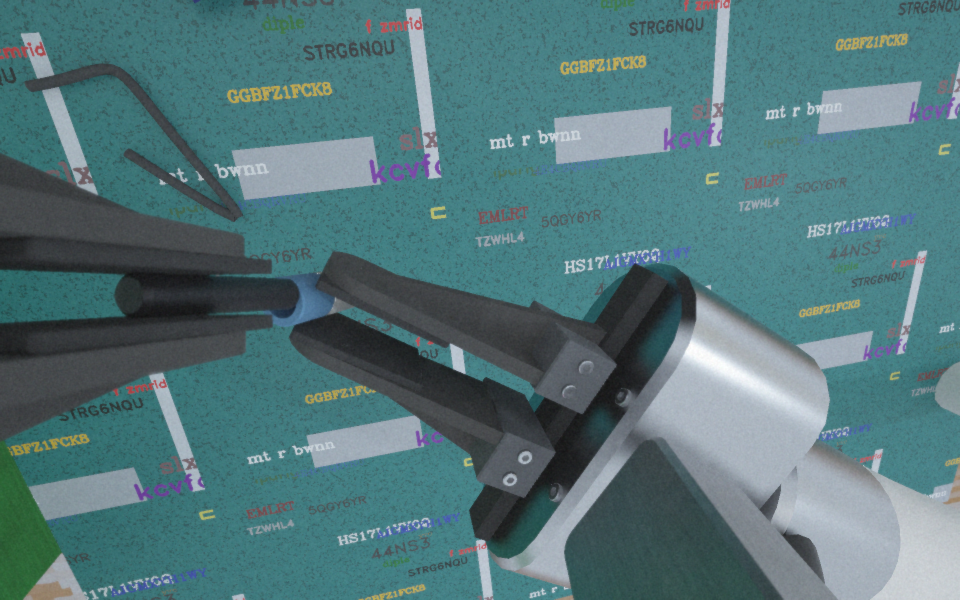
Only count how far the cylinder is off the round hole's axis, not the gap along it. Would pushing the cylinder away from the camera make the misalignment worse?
No

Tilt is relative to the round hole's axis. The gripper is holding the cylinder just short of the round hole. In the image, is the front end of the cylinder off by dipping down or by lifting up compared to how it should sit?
down

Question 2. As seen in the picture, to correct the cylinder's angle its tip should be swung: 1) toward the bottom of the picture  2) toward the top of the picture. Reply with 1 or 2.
2

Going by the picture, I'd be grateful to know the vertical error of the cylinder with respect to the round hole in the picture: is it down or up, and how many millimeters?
Up, 2 mm
